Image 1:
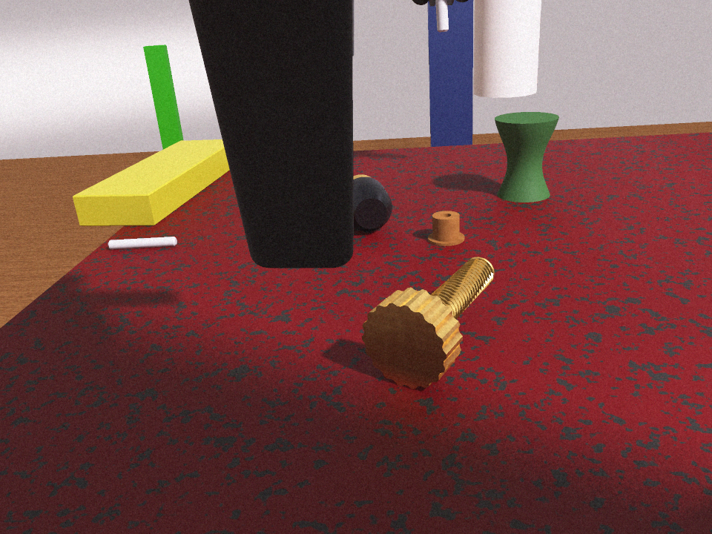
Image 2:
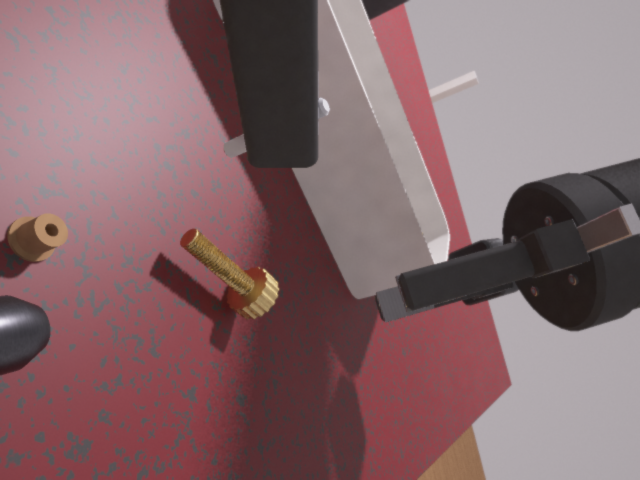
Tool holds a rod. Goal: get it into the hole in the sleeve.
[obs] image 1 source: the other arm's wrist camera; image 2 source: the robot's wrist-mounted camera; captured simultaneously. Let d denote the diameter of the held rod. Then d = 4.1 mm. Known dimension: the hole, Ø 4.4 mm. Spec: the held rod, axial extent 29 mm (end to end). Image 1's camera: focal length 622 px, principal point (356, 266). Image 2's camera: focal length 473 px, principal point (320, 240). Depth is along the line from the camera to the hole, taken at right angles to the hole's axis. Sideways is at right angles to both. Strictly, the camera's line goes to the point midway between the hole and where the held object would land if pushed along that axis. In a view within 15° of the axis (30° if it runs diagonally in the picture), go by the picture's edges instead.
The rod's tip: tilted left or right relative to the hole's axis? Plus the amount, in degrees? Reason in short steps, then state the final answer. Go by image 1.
Tip at (443, 31)
10 mm back along its center line: (441, 1)
If it were straight, that would be at (442, 1)
The difference has a component of 1.2 px left
At about 2.89 px/mm, that's 1.2 / 2.89 = 0.4 mm
Its back end leans asin(0.4 / 10) = 2° that way, so its tip points right
=> 2° right
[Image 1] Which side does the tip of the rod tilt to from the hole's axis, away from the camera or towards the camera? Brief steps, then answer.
If it were straight, the rod would be seen about 87° from end-on
It's seen about 90° from end-on
Its back end leans 90 - 87 = 3° away from the camera, so its tip points towards the camera
=> towards
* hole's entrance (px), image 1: (445, 215)
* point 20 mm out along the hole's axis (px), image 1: (445, 166)
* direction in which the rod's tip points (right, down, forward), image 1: [0.10, 0.94, 0.34]
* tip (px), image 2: (227, 151)
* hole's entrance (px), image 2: (51, 230)
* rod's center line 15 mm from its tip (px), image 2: (274, 129)
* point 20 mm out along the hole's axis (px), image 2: (94, 210)
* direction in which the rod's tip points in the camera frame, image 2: [-0.84, 0.26, 0.48]
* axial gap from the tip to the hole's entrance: 69.0 mm
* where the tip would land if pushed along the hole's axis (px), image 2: (53, 231)
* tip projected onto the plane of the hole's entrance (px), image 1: (445, 215)
